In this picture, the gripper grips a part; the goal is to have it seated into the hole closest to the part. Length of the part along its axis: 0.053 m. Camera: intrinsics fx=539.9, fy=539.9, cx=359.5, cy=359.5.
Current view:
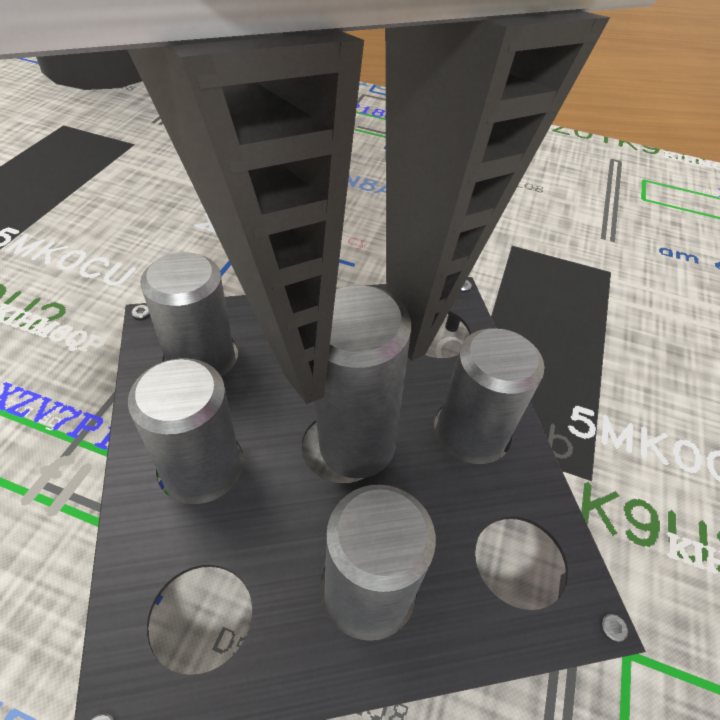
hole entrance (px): (342, 445)
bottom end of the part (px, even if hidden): (357, 445)
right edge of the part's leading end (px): (387, 448)
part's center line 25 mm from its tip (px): (357, 396)
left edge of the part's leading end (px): (327, 443)
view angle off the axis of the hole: 31°
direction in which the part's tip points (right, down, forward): [-0.01, 0.58, 0.82]
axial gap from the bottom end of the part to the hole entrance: 2.4 mm
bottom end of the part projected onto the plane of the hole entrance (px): (356, 450)

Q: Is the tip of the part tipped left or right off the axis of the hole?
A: right

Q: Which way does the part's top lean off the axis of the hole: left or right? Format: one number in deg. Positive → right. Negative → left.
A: -3

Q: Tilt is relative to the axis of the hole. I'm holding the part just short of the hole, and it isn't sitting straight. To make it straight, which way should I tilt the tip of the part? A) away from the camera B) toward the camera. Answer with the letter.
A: B

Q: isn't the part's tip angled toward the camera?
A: no

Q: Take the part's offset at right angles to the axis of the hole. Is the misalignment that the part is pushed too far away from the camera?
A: No

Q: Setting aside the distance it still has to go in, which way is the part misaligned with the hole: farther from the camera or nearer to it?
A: Nearer

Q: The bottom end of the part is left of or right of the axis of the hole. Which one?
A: right
